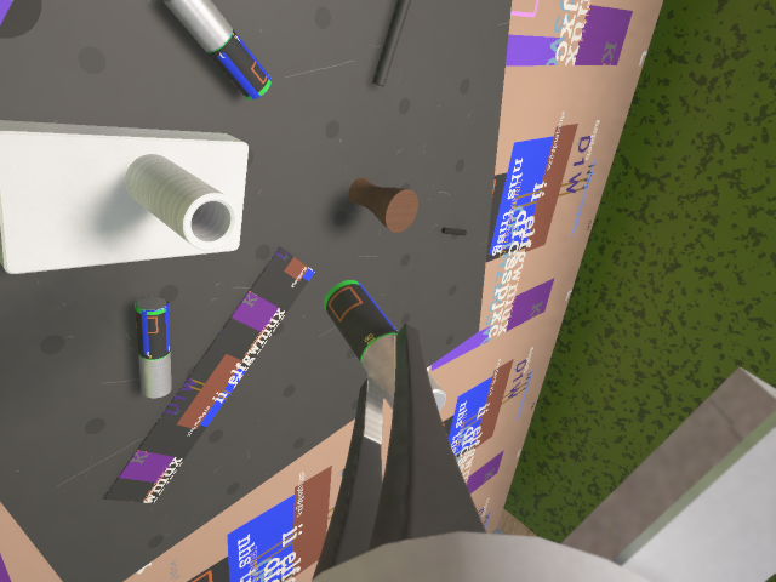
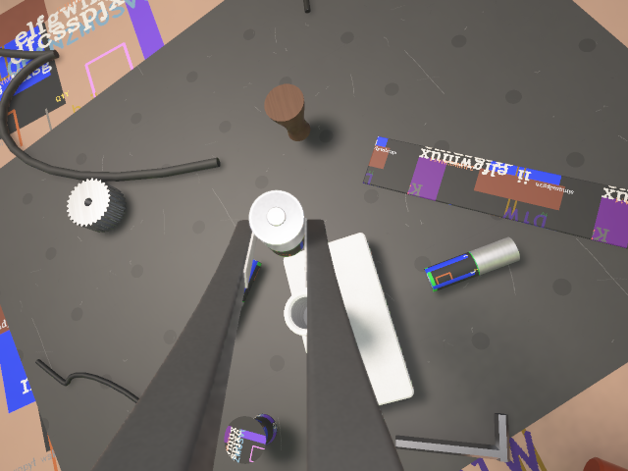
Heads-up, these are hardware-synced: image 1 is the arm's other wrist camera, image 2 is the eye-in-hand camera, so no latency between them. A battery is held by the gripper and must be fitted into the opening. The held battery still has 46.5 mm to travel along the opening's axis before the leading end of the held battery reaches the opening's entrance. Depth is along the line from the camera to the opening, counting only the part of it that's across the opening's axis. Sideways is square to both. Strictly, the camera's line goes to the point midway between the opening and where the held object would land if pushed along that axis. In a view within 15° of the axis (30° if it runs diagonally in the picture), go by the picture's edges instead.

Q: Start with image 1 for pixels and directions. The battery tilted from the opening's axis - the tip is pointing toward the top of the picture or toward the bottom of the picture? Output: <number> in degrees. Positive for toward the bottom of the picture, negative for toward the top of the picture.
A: -15

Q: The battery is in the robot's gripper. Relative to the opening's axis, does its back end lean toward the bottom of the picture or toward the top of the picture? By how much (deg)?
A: 15° down

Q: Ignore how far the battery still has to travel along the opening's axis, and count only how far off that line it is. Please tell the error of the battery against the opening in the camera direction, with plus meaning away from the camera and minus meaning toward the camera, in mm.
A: +24.1 mm

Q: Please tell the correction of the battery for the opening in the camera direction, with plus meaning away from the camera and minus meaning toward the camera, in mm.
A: -24.1 mm

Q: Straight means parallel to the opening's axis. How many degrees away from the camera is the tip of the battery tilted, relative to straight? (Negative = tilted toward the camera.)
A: 3°
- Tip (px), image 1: [343, 297]
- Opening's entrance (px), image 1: [212, 222]
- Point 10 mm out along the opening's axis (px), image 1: [227, 233]
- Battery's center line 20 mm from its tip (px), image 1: [372, 337]
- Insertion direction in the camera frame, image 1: [-0.67, -0.42, 0.61]
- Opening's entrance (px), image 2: [305, 312]
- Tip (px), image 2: [286, 237]
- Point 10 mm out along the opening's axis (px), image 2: [300, 311]
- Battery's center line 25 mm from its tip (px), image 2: [282, 229]
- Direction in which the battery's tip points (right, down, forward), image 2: [0.00, 0.10, 0.99]
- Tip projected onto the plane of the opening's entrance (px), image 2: [313, 260]
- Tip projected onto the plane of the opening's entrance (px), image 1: [265, 244]
